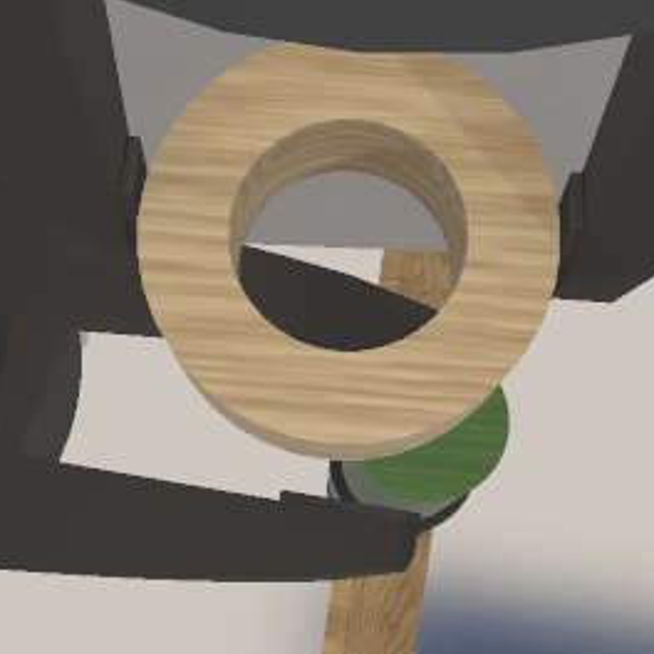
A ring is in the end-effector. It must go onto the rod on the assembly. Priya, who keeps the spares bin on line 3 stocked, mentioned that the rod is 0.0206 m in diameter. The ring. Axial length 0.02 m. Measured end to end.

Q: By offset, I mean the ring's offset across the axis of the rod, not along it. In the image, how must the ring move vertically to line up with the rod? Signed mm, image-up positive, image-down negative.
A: -17.6 mm
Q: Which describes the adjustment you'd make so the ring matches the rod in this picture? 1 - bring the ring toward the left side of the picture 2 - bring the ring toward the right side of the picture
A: 2
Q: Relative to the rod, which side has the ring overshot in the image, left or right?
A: Left
